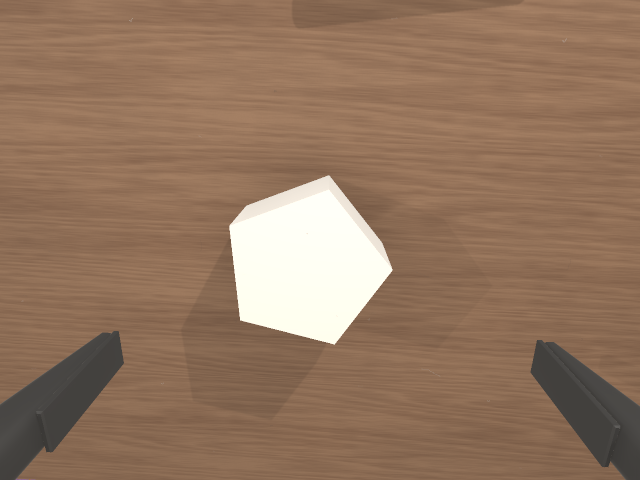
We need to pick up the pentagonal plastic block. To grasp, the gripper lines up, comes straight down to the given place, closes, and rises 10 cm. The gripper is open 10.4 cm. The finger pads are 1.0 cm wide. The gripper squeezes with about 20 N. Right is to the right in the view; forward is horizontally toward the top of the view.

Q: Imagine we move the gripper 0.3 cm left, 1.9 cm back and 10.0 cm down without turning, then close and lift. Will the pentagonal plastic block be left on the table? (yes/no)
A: no

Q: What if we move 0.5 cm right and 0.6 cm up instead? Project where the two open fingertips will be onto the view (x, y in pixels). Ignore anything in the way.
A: (129, 362) and (567, 371)
